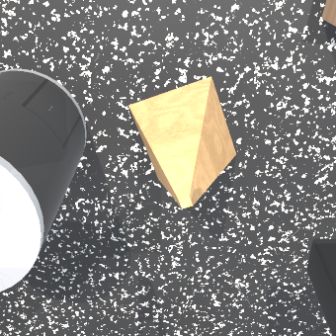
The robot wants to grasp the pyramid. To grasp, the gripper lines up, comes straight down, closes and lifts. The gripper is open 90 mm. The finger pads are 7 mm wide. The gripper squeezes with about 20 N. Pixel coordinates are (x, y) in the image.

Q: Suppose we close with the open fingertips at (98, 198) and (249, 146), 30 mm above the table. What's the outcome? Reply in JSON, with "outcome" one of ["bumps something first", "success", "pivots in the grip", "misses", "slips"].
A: {"outcome": "success"}
